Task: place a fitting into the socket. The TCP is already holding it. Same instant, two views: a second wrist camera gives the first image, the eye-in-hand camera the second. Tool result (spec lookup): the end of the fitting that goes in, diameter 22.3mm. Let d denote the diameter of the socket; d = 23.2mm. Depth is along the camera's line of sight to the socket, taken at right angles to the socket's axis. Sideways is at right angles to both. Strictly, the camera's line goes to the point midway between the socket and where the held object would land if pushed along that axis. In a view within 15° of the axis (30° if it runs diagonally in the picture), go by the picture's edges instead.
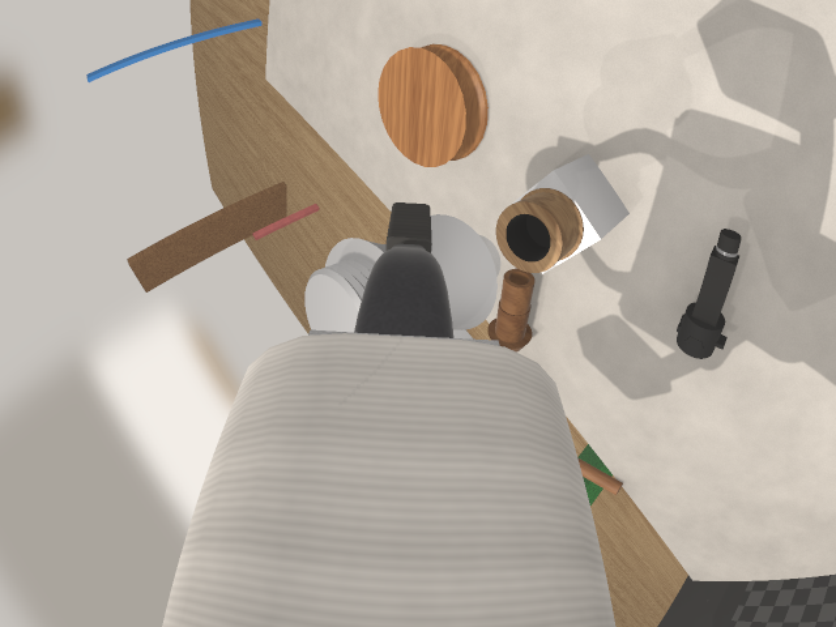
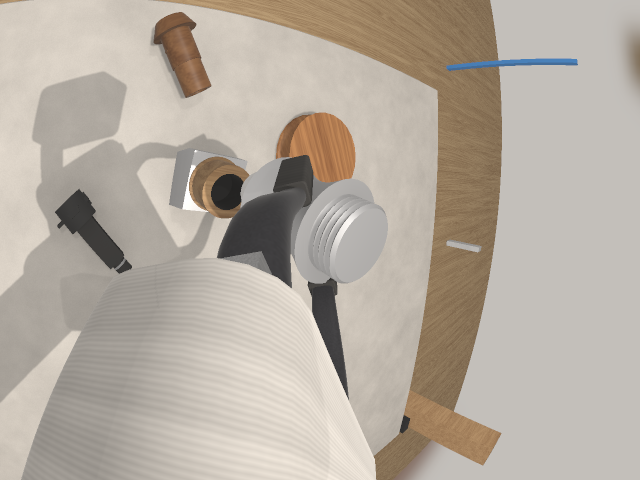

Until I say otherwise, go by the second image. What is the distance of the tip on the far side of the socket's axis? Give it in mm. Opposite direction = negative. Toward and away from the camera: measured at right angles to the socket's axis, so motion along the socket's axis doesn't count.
+1.2
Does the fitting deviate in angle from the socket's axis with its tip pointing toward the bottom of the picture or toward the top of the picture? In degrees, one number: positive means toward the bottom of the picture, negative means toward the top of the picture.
0
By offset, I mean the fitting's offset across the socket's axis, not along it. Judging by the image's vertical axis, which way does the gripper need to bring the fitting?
Down
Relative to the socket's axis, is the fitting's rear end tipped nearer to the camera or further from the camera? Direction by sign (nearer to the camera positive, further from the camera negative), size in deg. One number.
-5
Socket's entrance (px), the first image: [527, 238]
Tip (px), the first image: [479, 259]
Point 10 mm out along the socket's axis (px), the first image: [517, 244]
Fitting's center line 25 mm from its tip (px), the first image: [441, 276]
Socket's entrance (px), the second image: [228, 192]
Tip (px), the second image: [257, 190]
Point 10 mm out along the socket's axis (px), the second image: [234, 196]
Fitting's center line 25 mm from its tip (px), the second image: [284, 204]
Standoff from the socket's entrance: 28.3 mm
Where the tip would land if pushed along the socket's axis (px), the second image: [236, 180]
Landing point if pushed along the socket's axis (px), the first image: [511, 239]
